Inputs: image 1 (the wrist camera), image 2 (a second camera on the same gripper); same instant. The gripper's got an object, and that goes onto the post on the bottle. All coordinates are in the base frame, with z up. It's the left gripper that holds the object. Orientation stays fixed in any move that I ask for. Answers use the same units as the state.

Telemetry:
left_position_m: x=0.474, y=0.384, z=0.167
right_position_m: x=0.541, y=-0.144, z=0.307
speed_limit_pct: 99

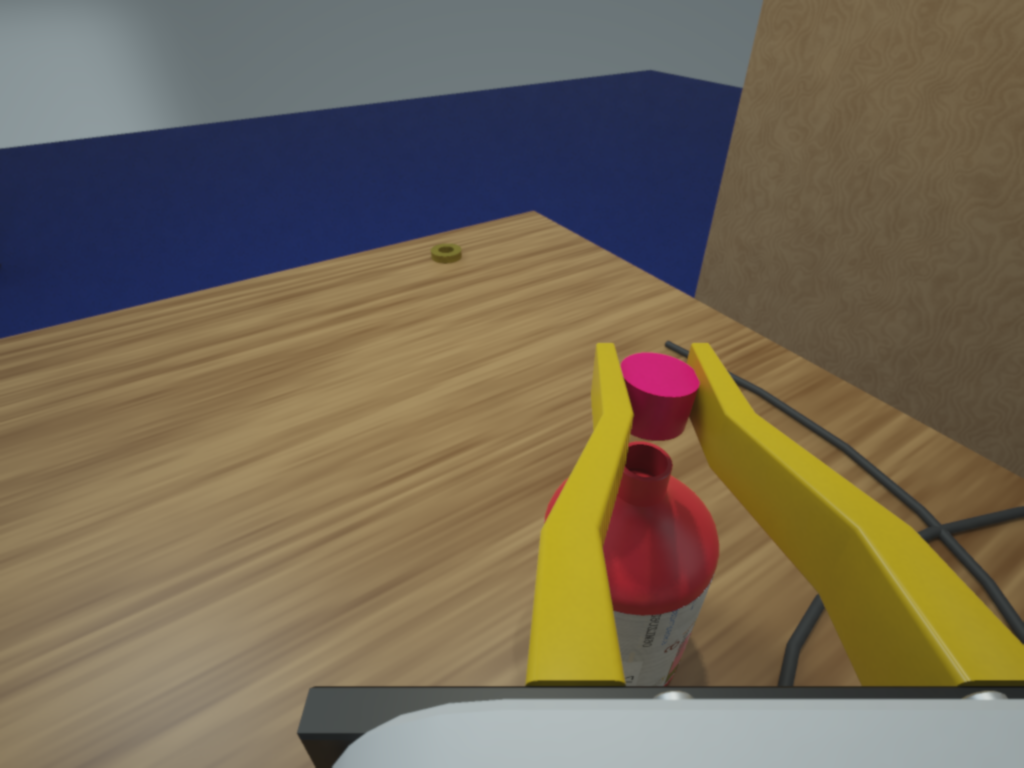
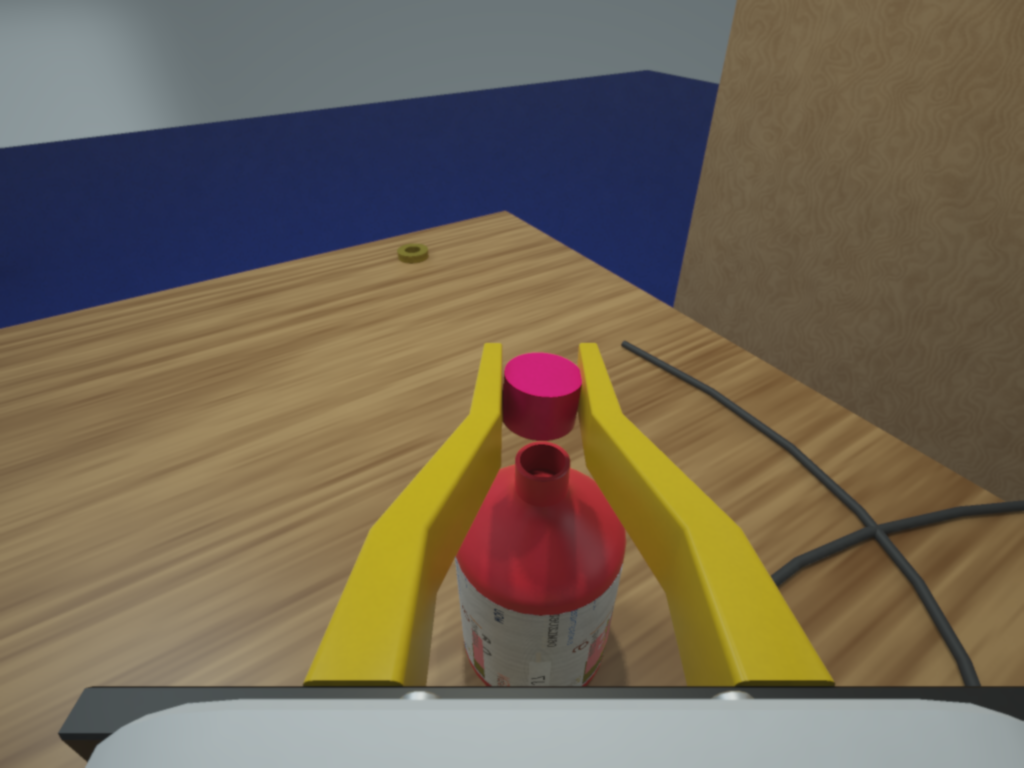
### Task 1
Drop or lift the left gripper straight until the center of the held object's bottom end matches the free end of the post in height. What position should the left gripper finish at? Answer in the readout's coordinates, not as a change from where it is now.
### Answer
x=0.474, y=0.384, z=0.151

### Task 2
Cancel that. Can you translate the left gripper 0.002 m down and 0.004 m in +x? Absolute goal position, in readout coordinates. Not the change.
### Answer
x=0.478, y=0.384, z=0.165
